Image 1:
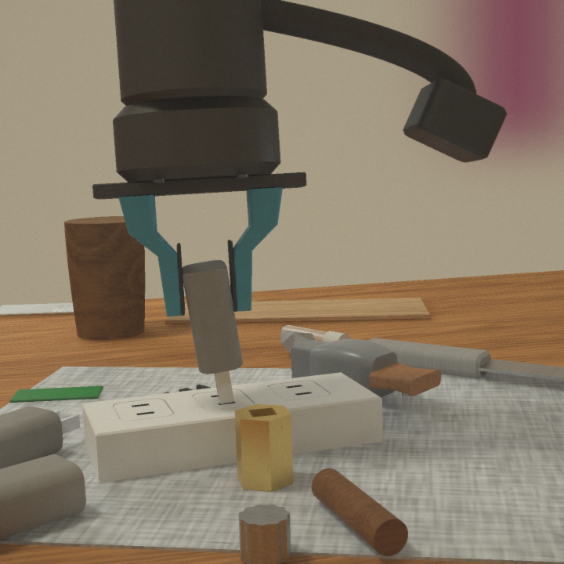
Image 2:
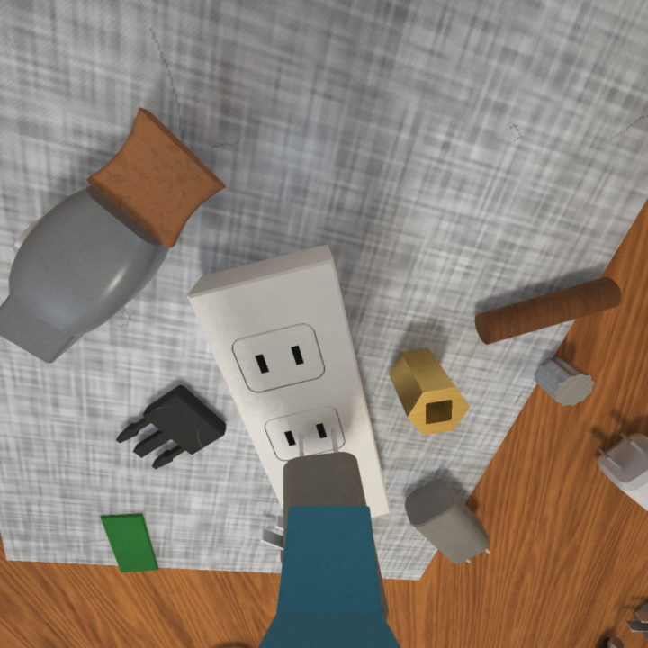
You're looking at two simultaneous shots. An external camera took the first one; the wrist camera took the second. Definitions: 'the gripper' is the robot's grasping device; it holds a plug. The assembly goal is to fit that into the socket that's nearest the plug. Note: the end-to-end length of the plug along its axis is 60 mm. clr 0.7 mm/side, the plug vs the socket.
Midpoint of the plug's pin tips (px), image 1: (225, 398)
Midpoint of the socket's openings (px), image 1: (222, 399)
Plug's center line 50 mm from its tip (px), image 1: (207, 289)
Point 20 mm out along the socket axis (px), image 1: (221, 355)
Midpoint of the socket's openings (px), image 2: (305, 434)
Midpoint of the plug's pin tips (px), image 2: (317, 434)
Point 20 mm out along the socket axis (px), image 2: (307, 476)
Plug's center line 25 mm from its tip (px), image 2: (323, 494)
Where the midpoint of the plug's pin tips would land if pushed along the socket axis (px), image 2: (316, 431)
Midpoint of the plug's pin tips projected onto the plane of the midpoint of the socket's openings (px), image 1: (226, 402)

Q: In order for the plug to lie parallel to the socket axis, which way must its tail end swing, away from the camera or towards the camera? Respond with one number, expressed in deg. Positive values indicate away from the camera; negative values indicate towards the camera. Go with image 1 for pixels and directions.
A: 2

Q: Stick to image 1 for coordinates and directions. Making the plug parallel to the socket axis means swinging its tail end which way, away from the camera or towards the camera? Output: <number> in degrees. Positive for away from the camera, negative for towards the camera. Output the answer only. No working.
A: 2

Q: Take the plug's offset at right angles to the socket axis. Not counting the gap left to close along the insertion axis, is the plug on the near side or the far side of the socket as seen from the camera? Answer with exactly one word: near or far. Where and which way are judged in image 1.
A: near

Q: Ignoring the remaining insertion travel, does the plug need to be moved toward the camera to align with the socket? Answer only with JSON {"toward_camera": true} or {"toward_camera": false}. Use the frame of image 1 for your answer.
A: {"toward_camera": false}

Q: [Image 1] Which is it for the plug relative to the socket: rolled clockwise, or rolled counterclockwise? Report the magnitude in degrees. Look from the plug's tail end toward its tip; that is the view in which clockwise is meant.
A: Clockwise, 10°

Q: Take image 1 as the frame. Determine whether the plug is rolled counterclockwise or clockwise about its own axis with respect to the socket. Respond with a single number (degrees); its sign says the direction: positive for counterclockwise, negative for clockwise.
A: -10

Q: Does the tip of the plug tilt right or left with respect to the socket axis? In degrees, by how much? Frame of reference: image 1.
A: Right, 7°

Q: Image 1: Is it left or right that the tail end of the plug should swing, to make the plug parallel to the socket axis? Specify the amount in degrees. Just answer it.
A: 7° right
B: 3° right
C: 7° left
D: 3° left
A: A

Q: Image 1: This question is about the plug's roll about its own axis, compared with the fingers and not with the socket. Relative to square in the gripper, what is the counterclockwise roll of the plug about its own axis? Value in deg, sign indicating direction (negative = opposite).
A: 2

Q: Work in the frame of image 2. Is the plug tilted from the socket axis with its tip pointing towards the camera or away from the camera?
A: Towards

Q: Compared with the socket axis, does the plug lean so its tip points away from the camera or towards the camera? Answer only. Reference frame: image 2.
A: Towards

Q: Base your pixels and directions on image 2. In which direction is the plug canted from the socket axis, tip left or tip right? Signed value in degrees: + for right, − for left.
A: -1

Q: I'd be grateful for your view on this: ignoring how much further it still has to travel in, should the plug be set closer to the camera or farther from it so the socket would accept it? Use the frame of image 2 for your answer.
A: farther
